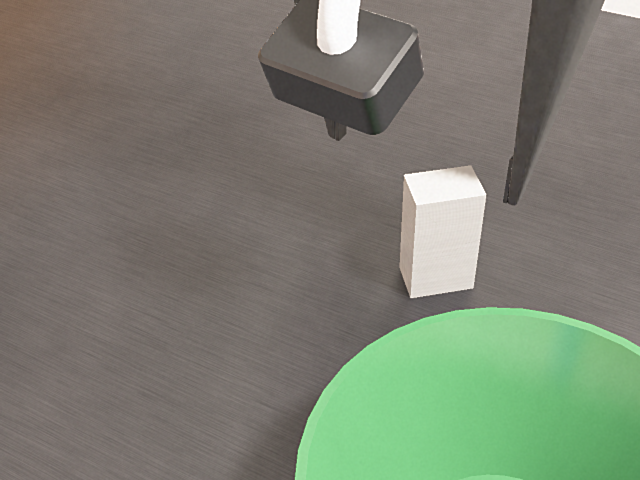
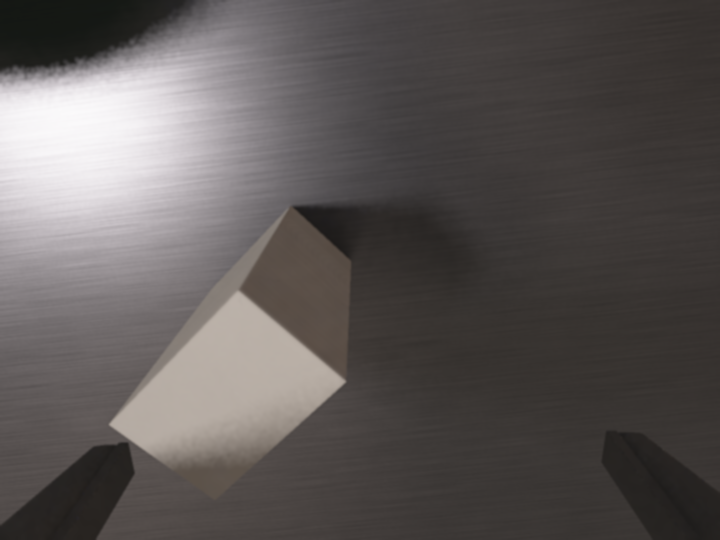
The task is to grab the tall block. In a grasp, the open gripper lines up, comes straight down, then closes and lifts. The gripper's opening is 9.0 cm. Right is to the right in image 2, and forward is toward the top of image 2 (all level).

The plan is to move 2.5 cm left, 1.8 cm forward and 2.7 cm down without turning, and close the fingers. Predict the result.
It's held firmly, and lifts cleanly.

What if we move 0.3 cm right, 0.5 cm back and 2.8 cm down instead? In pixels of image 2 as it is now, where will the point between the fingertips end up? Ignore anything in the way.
(375, 393)

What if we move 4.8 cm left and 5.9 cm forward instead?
(58, 135)
